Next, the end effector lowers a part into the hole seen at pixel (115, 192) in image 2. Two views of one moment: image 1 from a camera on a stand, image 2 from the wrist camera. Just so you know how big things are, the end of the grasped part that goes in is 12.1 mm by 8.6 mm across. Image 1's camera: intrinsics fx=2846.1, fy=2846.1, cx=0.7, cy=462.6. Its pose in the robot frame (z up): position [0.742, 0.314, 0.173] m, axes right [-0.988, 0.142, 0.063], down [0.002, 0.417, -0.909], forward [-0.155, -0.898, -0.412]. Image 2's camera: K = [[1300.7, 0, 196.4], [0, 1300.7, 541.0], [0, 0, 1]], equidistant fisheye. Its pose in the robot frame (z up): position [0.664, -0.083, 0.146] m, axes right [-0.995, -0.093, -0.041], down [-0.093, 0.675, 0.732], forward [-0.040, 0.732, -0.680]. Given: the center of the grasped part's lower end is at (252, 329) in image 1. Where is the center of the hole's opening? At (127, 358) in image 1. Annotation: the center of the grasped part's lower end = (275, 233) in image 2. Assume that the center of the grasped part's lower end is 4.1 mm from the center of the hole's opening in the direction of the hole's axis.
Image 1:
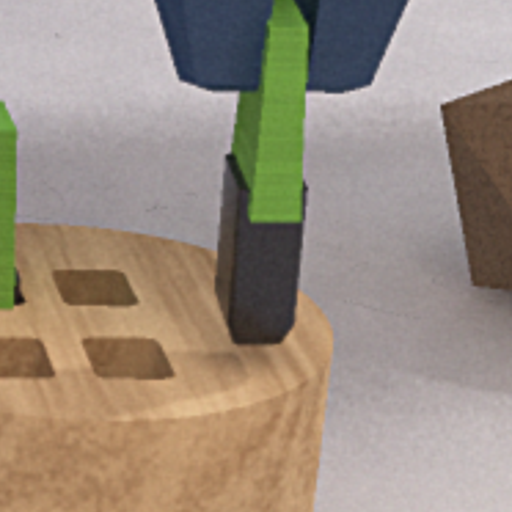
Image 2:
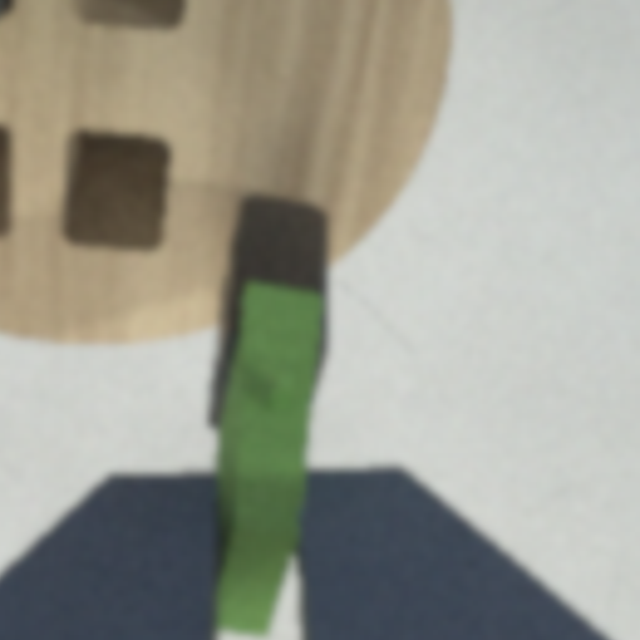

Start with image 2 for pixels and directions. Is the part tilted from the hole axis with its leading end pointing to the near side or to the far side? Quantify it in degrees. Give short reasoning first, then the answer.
If it were straight, the part would be seen about 33° from end-on
It's seen about 37° from end-on
Its tail end leans 37 - 33 = 4° to the far side, so its leading end points to the near side
Answer: 4° to the near side

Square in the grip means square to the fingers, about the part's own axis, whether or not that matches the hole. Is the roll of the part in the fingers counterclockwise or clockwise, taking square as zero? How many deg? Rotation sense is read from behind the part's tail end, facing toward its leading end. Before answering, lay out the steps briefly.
Across its leading end, its midline runs from (242, 228) to (307, 239)
Square in the fingers, that would run from (242, 233) to (308, 234)
So it's rolled about 11° clockwise
Answer: 11° clockwise

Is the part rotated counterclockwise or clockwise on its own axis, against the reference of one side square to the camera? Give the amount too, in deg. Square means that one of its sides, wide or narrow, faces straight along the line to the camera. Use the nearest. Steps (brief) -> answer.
Across its leading end, its midline runs from (242, 228) to (307, 239)
Square to the camera, that would run from (242, 231) to (308, 236)
So it's rolled about 8° clockwise
Answer: 8° clockwise
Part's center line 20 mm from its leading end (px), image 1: (264, 184)
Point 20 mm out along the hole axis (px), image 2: (94, 314)
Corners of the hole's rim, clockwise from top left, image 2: (65, 127), (173, 136), (162, 254), (60, 245)
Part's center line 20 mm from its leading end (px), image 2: (266, 374)
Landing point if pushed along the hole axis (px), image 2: (274, 211)
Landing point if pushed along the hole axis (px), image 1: (248, 359)

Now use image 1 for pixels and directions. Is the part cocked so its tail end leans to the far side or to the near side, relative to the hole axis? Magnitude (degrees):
4° to the near side

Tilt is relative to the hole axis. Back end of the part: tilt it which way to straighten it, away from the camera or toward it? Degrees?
Away from the camera, 4°
